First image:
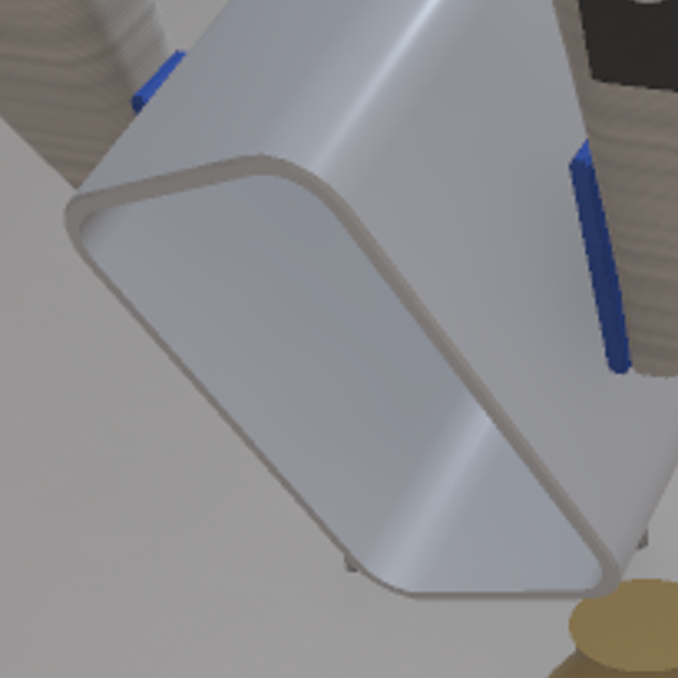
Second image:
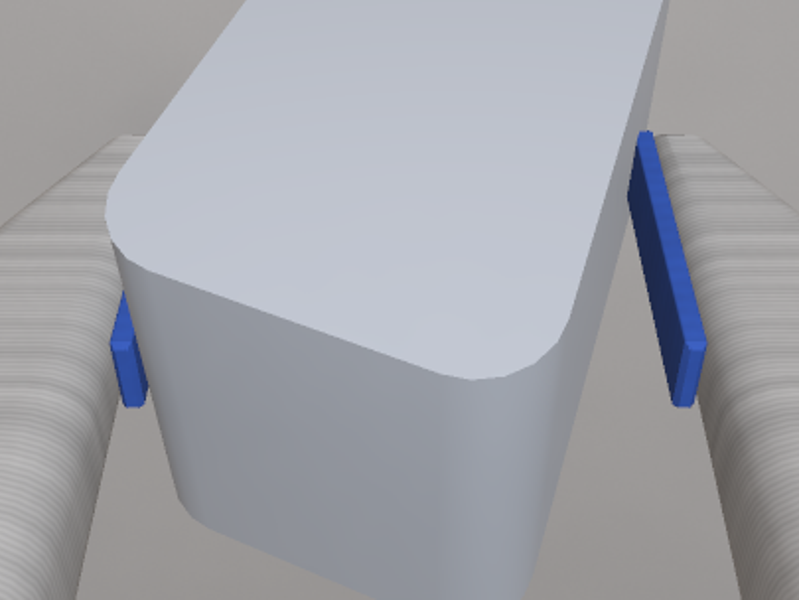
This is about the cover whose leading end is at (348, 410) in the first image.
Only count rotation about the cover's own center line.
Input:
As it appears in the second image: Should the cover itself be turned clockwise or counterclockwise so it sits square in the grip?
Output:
counterclockwise
